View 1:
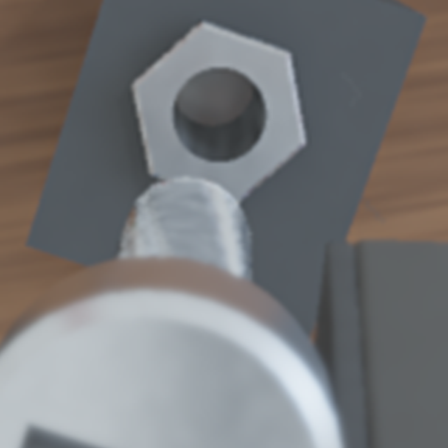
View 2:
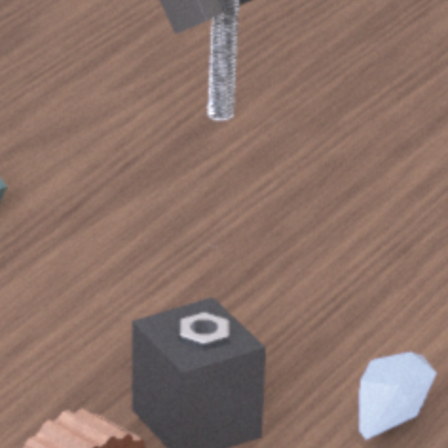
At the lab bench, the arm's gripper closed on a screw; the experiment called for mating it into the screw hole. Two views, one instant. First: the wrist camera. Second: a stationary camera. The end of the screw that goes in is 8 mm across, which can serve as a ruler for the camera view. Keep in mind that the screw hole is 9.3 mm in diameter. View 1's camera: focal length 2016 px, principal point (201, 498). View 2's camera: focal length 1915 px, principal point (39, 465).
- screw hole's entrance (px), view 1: (219, 115)
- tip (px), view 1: (187, 237)
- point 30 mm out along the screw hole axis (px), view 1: (229, 157)
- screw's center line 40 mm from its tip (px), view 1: (159, 410)
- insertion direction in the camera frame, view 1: [-0.02, -0.30, 0.95]
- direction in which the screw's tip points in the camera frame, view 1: [0.02, -0.31, 0.95]
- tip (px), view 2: (220, 116)
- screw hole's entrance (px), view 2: (204, 326)
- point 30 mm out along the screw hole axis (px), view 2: (206, 246)
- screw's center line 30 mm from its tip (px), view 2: (224, 20)
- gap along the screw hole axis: 73.8 mm
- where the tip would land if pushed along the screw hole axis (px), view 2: (214, 322)
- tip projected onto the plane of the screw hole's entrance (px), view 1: (178, 105)
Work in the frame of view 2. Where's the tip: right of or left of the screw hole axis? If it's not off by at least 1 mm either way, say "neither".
right
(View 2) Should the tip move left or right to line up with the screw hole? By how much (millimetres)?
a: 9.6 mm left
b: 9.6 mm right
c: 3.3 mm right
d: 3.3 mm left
d
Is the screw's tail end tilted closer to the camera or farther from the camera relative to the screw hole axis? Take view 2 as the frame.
farther
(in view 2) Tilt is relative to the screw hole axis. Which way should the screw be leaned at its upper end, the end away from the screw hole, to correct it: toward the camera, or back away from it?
Toward the camera
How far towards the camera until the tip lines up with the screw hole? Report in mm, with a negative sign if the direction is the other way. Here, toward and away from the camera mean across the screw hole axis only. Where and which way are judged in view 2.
+2.5
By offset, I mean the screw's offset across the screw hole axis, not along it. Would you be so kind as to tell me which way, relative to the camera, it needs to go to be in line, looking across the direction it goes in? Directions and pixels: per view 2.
Toward the camera
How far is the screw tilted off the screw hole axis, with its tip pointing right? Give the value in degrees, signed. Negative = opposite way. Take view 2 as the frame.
-1
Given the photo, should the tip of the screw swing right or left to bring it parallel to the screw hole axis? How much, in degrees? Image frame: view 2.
right, 1°
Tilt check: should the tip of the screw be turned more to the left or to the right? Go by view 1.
left
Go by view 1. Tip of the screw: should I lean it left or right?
Left.
